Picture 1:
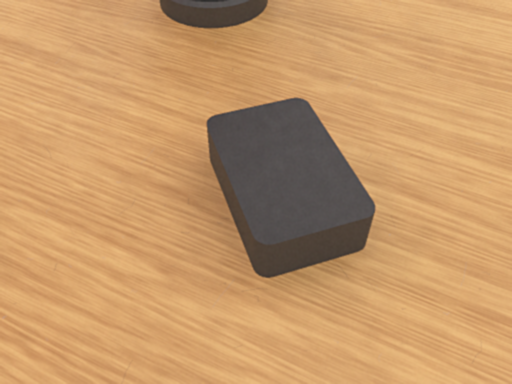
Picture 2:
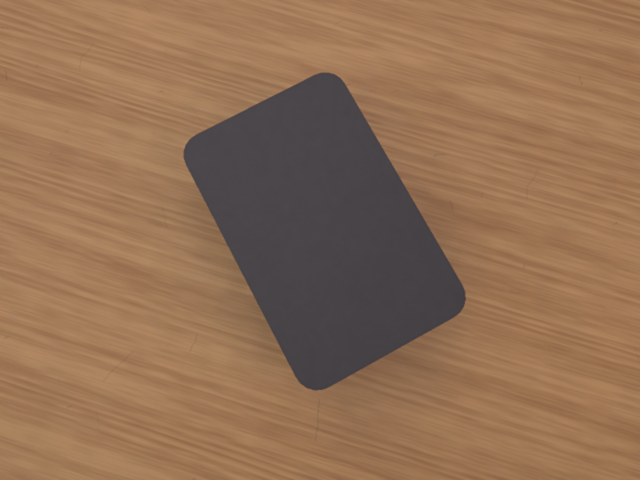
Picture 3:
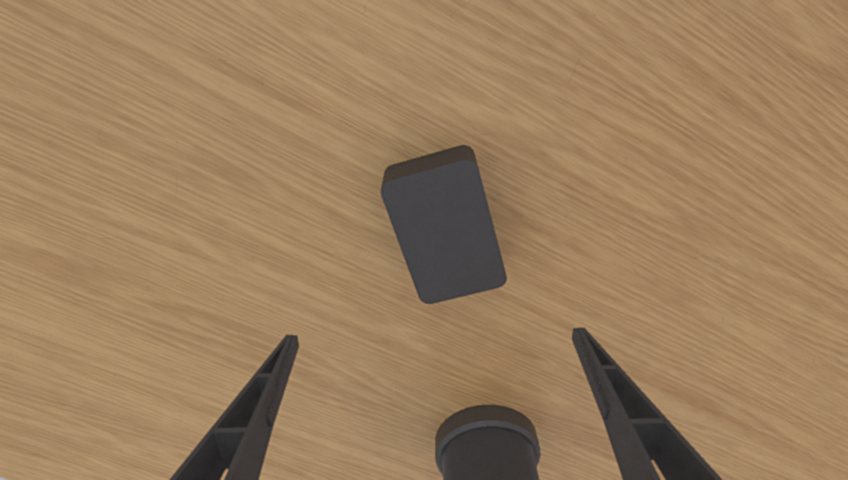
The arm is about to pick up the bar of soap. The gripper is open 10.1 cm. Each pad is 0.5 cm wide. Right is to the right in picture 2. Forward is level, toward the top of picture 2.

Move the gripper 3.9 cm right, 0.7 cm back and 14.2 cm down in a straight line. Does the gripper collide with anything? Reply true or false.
true
